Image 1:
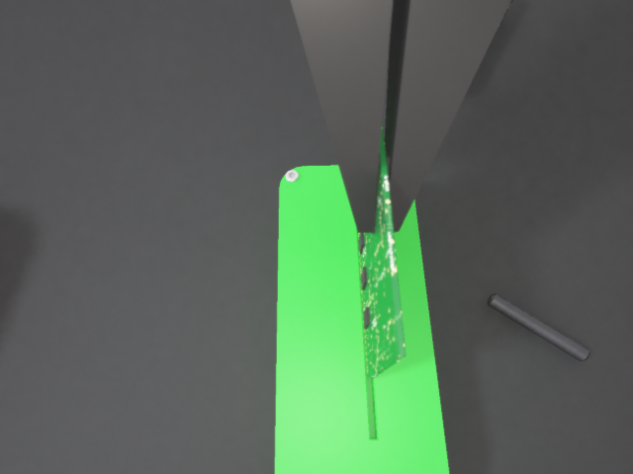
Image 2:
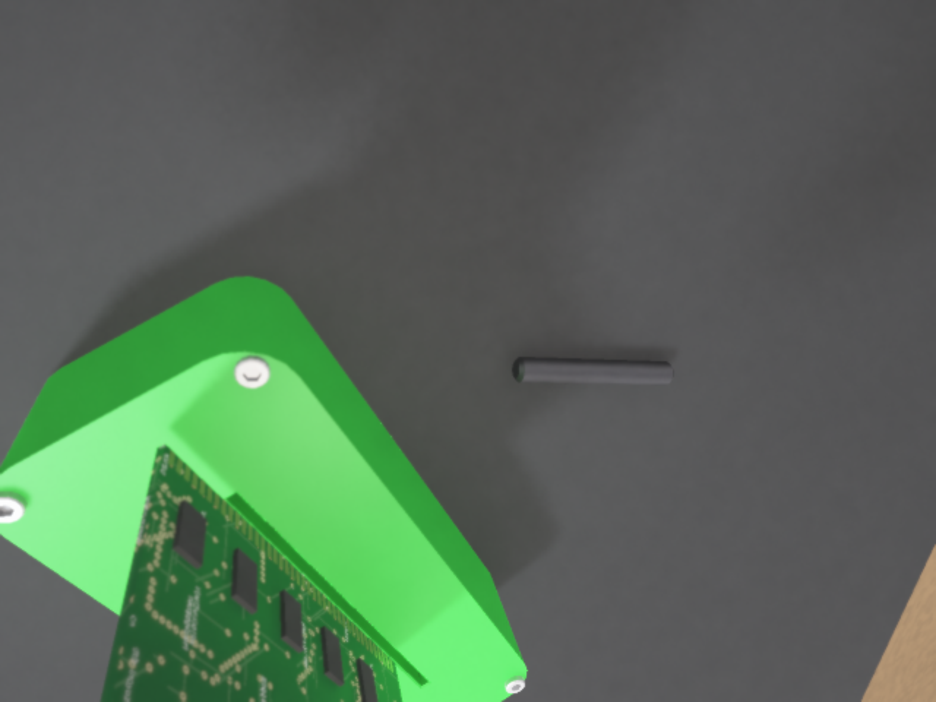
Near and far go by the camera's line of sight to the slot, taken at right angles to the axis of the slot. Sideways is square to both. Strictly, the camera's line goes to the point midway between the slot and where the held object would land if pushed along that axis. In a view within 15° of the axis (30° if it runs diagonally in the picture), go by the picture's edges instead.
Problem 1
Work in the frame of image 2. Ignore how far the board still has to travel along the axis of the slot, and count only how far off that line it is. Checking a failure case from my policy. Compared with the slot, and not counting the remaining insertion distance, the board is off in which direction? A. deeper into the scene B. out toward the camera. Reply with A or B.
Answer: B
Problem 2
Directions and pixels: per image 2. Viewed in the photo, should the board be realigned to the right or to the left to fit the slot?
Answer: Right
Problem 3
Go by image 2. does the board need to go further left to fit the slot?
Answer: no
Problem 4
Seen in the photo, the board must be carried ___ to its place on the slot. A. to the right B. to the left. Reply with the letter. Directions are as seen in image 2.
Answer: A
